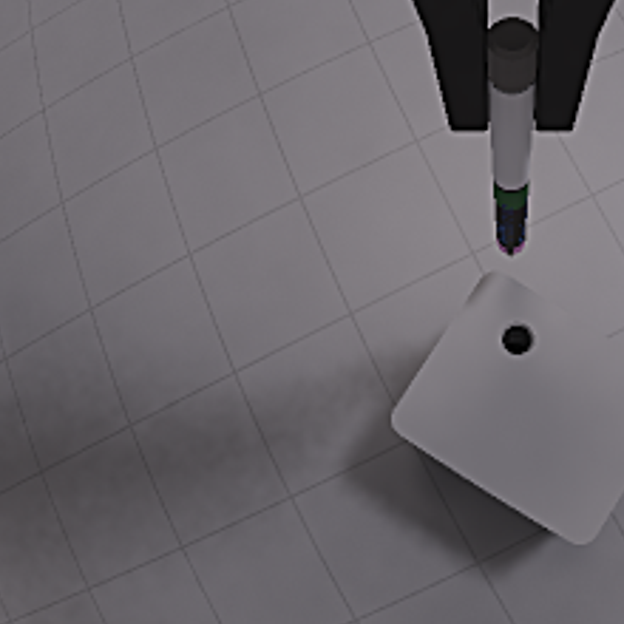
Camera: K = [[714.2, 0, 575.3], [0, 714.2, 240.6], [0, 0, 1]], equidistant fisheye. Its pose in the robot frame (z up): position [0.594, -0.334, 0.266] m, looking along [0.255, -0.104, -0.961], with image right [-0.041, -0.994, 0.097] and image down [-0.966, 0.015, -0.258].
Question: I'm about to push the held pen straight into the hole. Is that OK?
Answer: Not yet. Tilt the held pen's top 3 deg toward the bottom of the picture, pivoting on its leading end. Move the held pen 2.3 mm to the right and 23.6 mm toward the bottom of the picture. Then push it straight in.
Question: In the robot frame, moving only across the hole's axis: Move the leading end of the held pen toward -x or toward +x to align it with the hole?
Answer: -x
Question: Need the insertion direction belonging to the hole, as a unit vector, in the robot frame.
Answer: [0.00, 0.00, -1.00]
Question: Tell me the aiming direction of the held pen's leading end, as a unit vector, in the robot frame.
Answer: [-0.05, -0.01, -1.00]
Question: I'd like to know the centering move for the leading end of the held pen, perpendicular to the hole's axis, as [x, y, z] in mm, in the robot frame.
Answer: [-23.6, -1.3, 0.0]
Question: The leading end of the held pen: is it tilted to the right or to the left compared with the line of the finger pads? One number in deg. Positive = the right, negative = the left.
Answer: 0
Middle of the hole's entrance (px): (517, 339)
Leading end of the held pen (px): (511, 255)
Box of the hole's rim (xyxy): [502, 325, 531, 354]
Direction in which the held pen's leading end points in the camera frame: [-0.09, 0.31, 0.95]
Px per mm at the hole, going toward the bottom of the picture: 3.3
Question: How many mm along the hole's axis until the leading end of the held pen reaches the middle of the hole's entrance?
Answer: Can't tell exactly from nearly end-on: probably 5 to 27 mm. A look from the side would help.
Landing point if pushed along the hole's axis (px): (510, 263)
